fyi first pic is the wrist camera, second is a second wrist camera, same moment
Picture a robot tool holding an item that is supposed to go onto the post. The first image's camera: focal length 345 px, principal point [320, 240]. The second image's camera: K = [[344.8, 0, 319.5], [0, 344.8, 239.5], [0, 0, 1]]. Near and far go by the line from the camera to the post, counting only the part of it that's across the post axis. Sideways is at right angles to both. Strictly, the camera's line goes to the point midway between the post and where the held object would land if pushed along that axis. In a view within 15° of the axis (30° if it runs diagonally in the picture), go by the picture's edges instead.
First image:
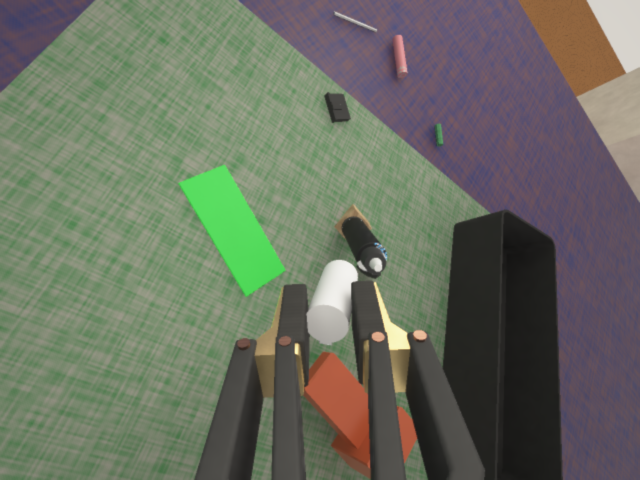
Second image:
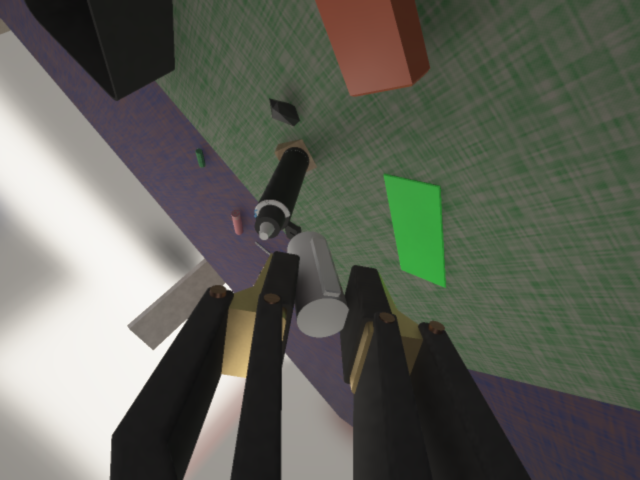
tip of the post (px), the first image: [378, 268]
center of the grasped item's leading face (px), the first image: [340, 275]
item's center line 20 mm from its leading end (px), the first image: [334, 294]
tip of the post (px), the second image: [263, 236]
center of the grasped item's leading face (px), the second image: [307, 248]
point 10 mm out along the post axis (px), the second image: [258, 248]
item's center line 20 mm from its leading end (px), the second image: [313, 274]
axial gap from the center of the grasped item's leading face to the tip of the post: 4 mm
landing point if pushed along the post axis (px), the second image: [308, 243]
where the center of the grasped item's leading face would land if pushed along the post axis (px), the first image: [339, 273]
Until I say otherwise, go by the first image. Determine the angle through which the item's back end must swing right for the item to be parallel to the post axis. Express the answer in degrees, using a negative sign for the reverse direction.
+15
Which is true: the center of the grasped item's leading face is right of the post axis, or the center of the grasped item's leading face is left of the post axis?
left
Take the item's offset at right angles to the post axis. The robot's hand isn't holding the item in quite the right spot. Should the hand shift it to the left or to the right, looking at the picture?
It should shift it to the right.
